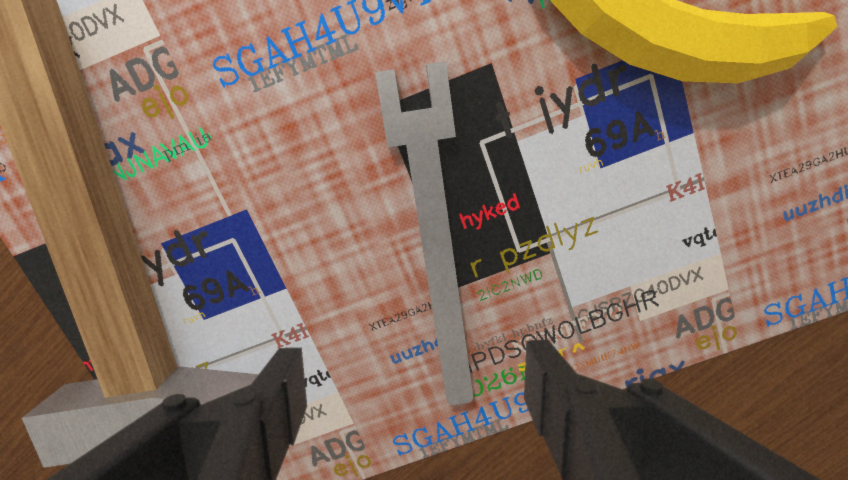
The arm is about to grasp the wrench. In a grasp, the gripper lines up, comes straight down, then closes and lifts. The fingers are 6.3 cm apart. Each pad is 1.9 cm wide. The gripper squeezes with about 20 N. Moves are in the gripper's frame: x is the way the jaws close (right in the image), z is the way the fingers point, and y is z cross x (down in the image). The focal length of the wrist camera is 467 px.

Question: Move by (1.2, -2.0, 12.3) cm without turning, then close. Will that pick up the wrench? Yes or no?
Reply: Yes
